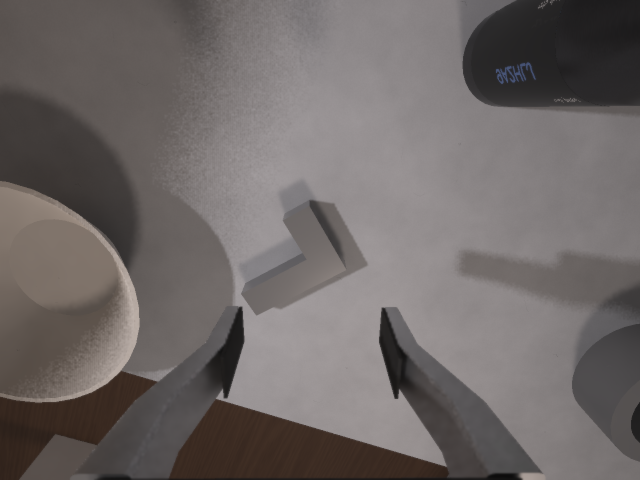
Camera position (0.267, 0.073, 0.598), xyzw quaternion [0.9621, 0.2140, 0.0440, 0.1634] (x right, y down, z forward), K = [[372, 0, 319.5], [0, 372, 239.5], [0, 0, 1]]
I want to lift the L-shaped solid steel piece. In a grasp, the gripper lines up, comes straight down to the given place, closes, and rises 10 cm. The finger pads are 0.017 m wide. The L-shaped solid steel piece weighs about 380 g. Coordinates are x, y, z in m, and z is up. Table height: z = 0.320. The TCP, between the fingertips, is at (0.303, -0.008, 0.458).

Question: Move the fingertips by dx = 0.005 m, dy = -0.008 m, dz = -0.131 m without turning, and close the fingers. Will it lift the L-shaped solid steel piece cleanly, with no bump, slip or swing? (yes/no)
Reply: yes
